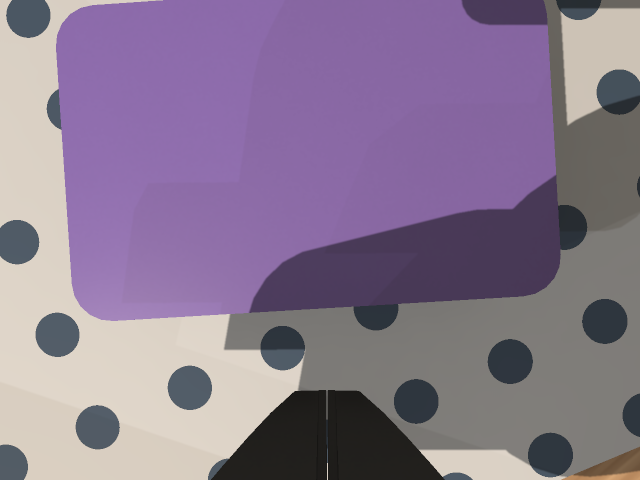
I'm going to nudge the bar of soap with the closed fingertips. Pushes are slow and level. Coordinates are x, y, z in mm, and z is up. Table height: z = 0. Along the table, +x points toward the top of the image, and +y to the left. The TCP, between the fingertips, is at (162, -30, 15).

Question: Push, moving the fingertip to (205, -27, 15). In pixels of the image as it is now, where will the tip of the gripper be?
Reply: (315, 190)

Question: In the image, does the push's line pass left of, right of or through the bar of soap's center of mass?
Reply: Through it

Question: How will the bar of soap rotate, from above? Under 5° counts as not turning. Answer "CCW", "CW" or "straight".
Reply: straight
